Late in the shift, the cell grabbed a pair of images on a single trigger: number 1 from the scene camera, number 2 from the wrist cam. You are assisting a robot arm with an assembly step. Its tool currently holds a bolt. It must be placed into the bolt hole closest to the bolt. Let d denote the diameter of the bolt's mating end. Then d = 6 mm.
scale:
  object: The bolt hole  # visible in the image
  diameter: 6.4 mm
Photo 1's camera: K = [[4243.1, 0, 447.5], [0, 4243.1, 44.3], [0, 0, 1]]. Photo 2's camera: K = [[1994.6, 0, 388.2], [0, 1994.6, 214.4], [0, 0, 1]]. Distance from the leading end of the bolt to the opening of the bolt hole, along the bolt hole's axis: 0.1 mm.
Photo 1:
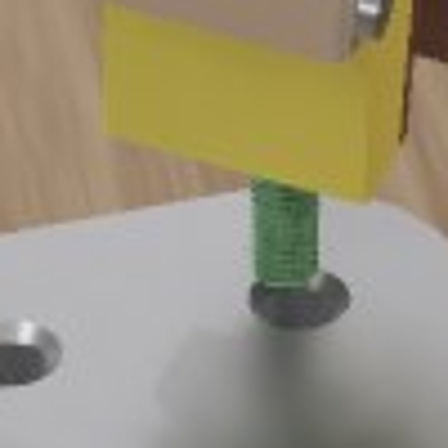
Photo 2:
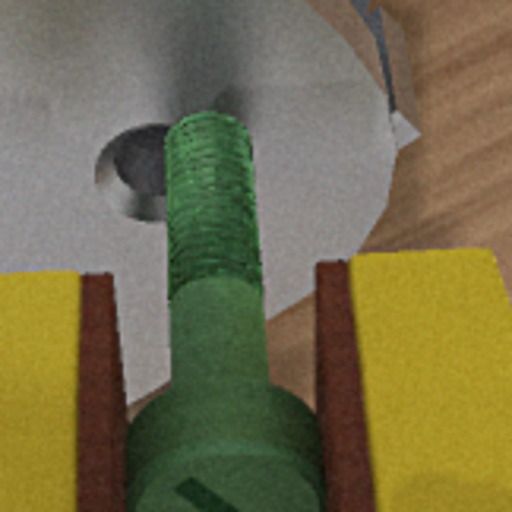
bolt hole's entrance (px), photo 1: (299, 297)
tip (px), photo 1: (285, 268)
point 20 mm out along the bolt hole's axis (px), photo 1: (301, 112)
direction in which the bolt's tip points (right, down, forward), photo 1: [-0.03, 0.82, 0.57]
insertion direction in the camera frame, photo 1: [-0.03, 0.82, 0.57]
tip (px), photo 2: (208, 144)
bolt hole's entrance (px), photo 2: (161, 174)
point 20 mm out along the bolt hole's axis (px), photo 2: (166, 390)
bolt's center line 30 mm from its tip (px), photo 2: (226, 489)
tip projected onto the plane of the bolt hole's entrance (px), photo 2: (208, 142)
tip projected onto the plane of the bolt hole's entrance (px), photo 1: (285, 269)
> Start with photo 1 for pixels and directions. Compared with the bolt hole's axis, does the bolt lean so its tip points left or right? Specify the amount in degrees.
0°
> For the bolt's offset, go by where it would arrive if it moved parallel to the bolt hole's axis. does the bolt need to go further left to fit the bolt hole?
no
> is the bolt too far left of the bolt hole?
yes
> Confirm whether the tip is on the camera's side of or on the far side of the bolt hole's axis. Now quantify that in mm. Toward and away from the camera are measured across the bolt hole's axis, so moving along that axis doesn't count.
far side, 4 mm
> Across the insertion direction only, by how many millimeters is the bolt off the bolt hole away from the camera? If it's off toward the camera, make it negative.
+4 mm
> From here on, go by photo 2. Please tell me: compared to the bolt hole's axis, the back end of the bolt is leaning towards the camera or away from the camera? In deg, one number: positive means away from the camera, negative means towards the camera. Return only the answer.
0
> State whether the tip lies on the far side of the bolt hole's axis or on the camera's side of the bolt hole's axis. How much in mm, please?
camera's side, 3 mm
